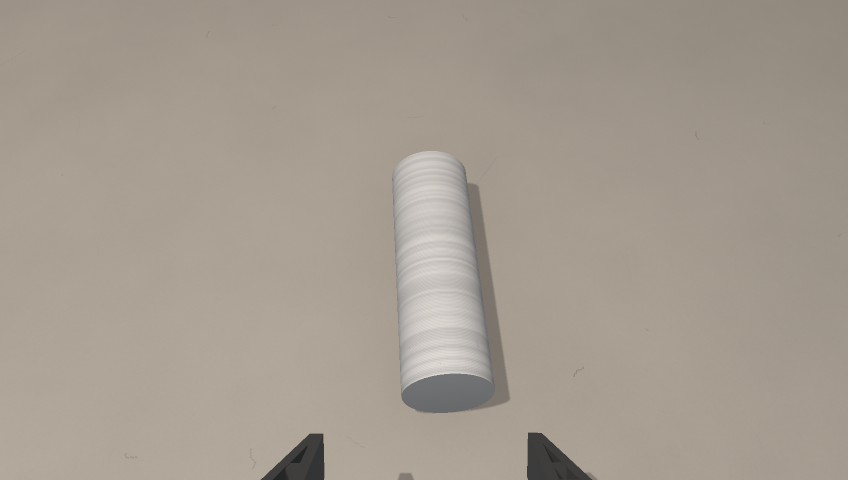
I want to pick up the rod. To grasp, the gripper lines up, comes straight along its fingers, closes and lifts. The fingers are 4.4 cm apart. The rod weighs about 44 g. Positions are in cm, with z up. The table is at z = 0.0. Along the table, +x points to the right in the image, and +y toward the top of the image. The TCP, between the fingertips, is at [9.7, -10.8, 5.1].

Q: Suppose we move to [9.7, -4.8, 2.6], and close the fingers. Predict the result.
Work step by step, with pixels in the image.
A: Open fingertips: [355, 284] and [500, 283]
Their height above the table: 2.6 cm
Way in: clear.
The fingers overlap it by 0.6 cm from their tips.
They meet a corner or a slope.
That's too steep for friction to hold.
Answer: It slips out of the fingers as they lift.

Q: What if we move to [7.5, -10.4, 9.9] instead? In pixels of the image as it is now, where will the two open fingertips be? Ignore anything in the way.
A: [156, 326] and [427, 325]

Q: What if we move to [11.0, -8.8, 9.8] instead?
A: [374, 251] and [622, 250]

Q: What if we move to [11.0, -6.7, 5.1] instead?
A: [393, 294] and [566, 293]
